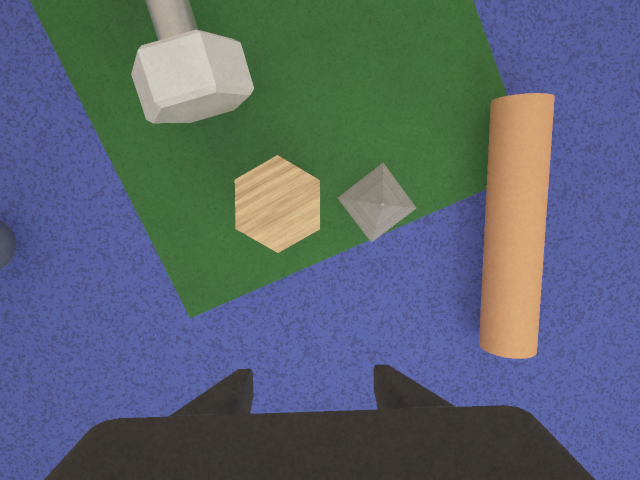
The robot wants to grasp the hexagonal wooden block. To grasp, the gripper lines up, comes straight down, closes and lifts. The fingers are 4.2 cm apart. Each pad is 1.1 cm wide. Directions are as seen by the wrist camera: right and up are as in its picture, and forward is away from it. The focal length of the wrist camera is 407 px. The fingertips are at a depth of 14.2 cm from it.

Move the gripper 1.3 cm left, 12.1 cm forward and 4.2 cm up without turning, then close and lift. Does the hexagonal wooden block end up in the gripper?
No.
